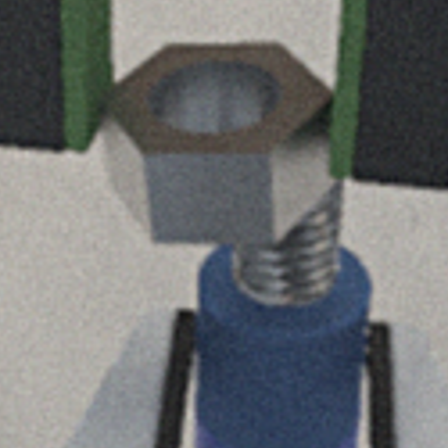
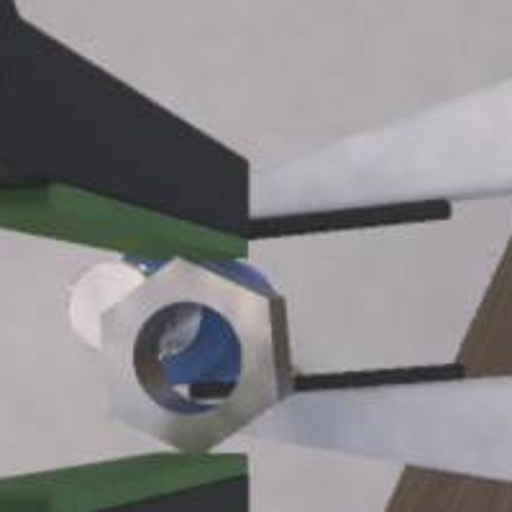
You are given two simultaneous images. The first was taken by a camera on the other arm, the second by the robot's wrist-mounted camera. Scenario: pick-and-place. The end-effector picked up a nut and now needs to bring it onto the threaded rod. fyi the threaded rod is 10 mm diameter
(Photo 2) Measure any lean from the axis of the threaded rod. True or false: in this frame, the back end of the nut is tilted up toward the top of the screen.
False

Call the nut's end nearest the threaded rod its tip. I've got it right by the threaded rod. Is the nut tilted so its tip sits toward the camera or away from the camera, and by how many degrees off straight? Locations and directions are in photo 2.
Tip away from the camera, 2°

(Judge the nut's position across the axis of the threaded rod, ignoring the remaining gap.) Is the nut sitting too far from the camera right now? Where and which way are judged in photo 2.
No

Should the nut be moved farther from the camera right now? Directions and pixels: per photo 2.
Yes

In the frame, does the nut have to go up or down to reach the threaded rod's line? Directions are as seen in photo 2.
It has to go up in the frame.

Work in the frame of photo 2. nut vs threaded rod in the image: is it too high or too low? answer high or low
low

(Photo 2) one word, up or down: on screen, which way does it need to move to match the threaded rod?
up
